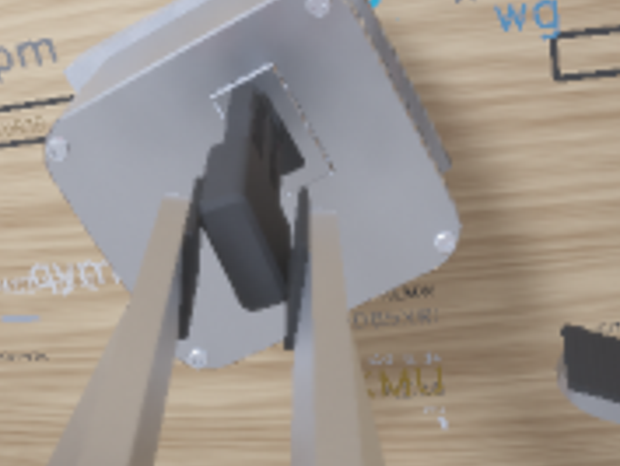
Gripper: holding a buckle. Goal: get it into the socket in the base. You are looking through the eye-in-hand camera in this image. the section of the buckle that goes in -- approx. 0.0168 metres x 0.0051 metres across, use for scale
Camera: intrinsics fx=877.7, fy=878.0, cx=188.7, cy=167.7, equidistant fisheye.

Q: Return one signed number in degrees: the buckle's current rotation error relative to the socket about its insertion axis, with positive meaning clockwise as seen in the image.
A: 8

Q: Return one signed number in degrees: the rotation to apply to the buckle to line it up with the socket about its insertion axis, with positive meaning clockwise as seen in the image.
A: -8

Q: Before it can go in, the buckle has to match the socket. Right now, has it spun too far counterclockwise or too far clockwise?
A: clockwise

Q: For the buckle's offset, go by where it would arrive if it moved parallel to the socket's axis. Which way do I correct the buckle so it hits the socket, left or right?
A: right

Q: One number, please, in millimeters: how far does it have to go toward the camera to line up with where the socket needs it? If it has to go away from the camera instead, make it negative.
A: -3 mm

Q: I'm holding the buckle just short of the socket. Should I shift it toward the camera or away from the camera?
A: I should shift it away from the camera.

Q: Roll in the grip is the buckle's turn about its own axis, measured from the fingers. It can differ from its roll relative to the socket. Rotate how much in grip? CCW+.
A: -27°

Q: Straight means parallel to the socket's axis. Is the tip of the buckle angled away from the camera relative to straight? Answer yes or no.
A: no

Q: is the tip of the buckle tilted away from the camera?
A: no

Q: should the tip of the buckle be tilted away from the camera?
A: yes
